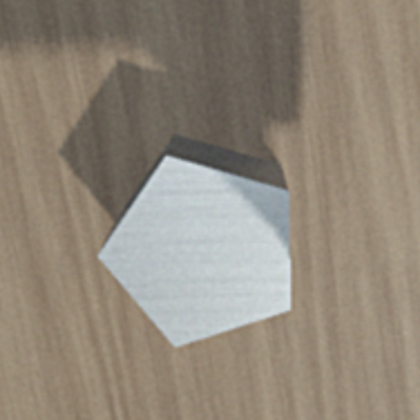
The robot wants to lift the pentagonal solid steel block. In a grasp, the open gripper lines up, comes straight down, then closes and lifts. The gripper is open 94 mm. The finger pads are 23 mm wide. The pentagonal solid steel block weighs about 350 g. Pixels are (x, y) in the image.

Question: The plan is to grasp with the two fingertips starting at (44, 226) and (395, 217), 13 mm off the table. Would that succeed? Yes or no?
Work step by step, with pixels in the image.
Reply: Way in: clear.
The fingers overlap it by 13 mm from their tips.
Width at the pads: 48 mm
Once gripped, the pads press on it head-on.
Weight: about 350 g
Center of mass: (205, 235), 4 mm horizontally from the middle of where it's gripped
The pads can hold that.
Answer: Yes
